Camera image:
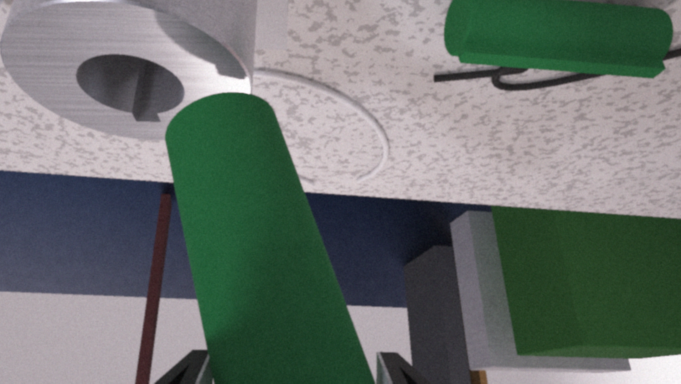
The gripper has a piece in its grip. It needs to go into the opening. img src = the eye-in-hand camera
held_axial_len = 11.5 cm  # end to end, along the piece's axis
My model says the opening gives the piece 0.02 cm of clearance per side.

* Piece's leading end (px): (221, 128)
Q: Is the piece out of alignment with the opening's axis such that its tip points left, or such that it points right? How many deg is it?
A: Left, 14.8°
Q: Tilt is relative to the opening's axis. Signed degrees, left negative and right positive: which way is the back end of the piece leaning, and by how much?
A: +14.8°
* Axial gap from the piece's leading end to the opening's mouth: 19 mm
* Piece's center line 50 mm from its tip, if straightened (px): (207, 288)
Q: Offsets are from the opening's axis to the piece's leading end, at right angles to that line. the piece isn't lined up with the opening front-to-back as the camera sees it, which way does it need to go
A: back, away from the camera
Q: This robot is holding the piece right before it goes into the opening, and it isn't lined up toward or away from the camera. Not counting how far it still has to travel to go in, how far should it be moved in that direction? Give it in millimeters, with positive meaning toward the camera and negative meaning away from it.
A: -13 mm
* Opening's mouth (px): (131, 86)
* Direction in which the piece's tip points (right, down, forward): [-0.29, -0.79, 0.54]
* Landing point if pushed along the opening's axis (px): (225, 80)
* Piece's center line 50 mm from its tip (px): (262, 272)
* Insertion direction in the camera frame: [0.01, -0.90, 0.44]
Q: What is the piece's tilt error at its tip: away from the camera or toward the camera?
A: The tip is off by 13.0° away from the camera.
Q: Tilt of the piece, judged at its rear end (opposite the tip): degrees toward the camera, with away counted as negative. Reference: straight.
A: 13.0°
